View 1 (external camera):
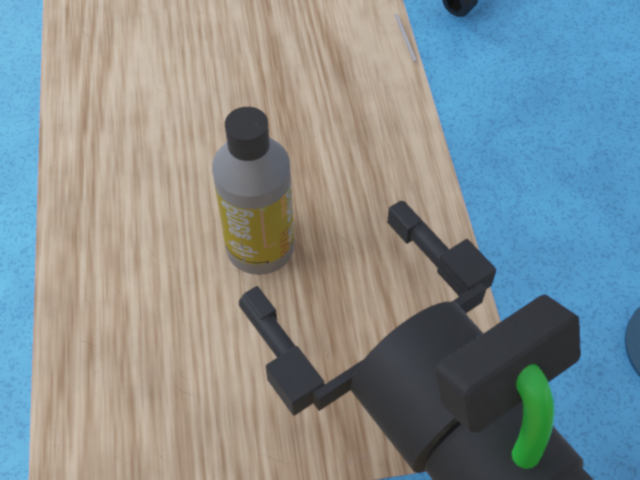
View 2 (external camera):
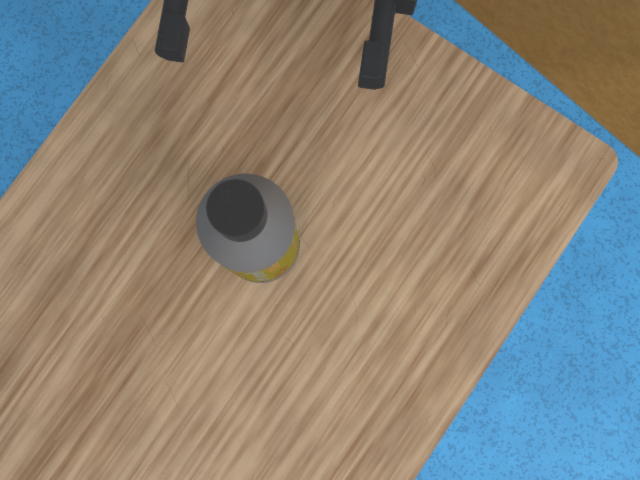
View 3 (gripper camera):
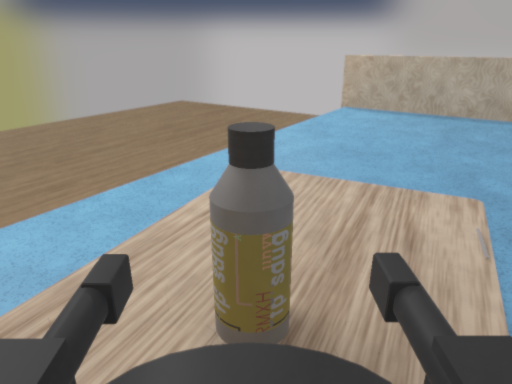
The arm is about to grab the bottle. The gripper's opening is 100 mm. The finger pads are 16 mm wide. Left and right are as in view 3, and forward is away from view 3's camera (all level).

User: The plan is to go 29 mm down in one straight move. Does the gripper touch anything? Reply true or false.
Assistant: false
